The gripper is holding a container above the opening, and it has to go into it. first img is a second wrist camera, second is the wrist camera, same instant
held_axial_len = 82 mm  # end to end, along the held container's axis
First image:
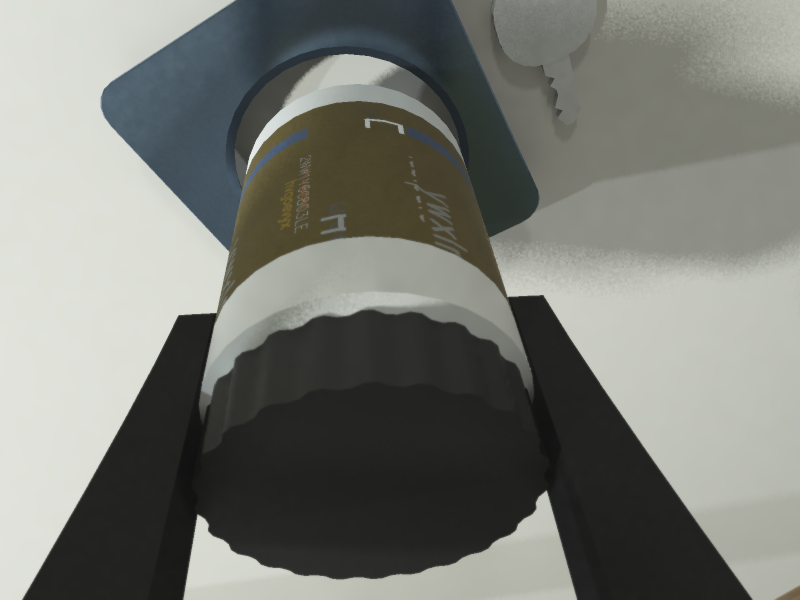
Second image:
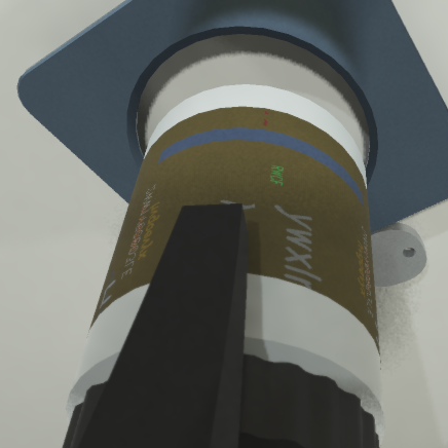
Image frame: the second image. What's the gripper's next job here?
It's lined up and straight, so guide it straight in.
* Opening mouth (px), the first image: [349, 169]
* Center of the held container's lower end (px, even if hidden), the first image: [357, 186]
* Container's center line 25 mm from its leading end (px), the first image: [361, 249]
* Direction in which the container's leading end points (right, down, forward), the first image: [-0.08, -0.66, 0.75]
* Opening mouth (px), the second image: [255, 148]
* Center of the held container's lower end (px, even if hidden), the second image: [258, 180]
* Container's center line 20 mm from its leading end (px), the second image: [252, 237]
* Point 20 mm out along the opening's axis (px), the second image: [249, 200]
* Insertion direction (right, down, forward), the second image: [-0.04, -0.74, 0.67]
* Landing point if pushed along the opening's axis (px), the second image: [261, 154]
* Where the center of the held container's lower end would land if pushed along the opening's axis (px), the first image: [356, 164]
